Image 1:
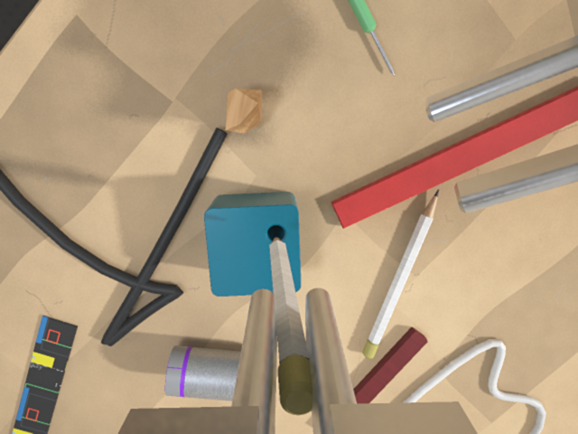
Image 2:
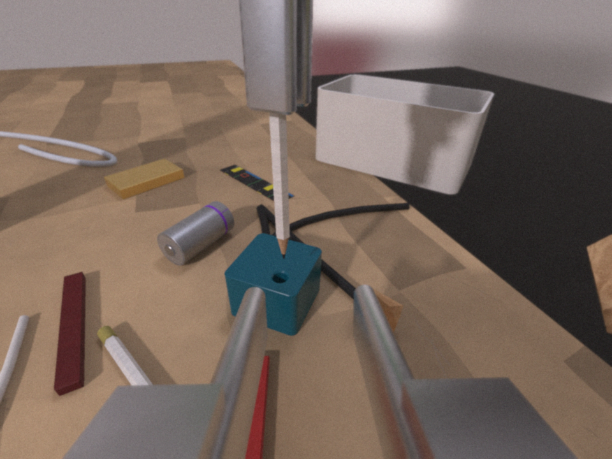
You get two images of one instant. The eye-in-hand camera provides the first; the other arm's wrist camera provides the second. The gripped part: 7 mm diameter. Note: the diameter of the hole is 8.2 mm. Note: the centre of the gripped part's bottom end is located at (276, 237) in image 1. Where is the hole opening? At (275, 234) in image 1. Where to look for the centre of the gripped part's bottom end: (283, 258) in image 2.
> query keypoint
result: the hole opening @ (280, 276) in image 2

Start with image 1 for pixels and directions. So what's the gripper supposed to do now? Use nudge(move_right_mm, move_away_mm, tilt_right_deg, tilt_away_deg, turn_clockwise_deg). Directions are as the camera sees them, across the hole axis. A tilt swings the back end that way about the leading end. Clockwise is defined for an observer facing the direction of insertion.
nudge(-0.1, 2.6, -2, 0, 0)
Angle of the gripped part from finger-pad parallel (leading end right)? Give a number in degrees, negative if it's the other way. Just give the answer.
-4
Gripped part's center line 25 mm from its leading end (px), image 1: (278, 257)
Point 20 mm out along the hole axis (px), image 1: (276, 247)
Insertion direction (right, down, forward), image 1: [-0.03, -0.25, 0.97]
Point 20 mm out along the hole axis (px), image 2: (279, 247)
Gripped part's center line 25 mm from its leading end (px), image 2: (282, 218)
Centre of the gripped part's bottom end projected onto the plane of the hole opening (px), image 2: (284, 278)
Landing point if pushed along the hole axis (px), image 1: (276, 228)
